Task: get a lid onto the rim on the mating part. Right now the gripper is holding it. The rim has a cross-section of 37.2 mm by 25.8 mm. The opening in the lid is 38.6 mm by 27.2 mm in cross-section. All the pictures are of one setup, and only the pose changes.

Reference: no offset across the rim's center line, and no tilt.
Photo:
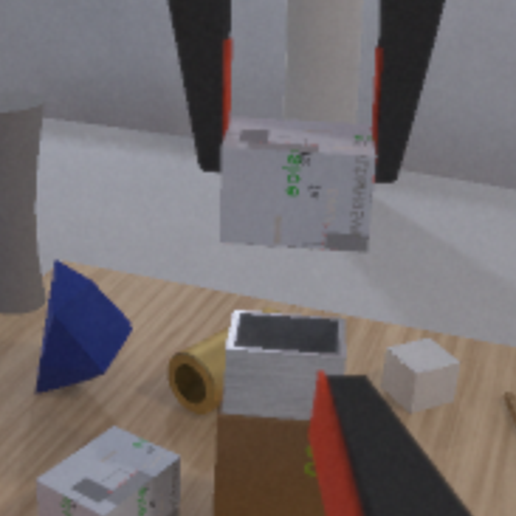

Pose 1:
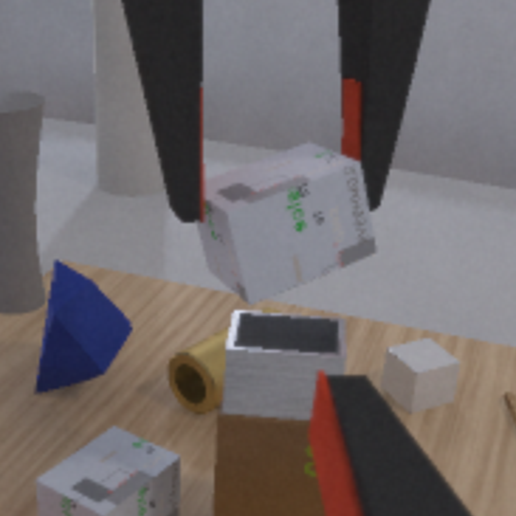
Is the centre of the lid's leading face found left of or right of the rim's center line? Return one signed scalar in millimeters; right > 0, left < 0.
-0.5
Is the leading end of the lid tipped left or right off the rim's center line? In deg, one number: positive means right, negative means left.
15
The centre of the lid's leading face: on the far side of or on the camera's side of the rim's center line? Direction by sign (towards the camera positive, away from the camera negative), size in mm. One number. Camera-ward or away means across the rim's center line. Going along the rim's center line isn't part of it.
2.9

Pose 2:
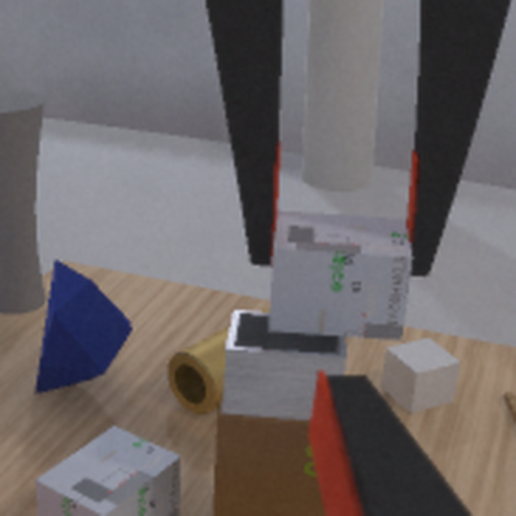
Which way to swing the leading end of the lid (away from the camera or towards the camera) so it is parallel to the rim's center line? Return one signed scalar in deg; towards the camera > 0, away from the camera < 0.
0
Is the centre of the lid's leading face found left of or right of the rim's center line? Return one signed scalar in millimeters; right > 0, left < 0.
14.8
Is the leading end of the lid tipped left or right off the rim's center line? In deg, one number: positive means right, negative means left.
0
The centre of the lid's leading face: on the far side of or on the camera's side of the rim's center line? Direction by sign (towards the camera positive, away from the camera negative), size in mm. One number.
-15.1

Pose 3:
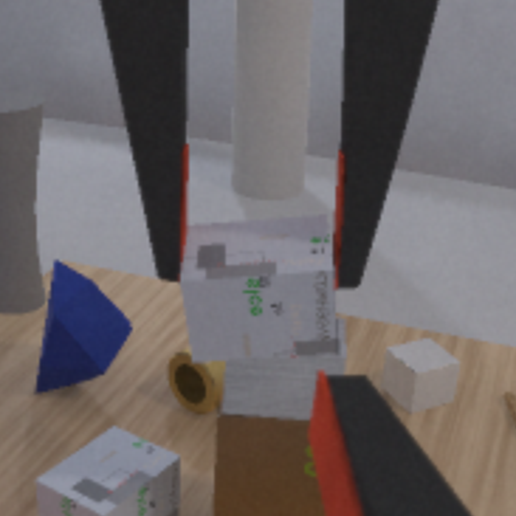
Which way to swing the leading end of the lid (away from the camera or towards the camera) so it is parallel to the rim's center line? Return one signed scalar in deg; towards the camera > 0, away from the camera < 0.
8
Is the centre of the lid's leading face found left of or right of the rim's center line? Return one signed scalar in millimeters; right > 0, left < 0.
-7.3
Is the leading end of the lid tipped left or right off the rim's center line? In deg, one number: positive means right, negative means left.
7
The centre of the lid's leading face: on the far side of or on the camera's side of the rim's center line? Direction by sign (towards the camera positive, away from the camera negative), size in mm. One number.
9.3

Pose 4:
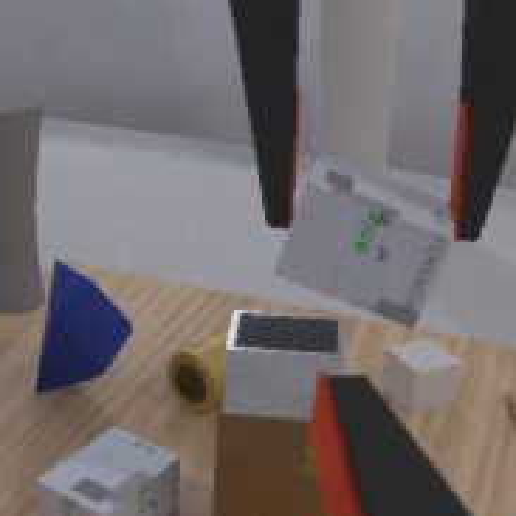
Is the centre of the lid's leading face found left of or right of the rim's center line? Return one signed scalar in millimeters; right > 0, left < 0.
17.3
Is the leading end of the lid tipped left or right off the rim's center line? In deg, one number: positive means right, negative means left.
-16
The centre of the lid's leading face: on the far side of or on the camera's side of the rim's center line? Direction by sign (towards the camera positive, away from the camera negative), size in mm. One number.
10.8
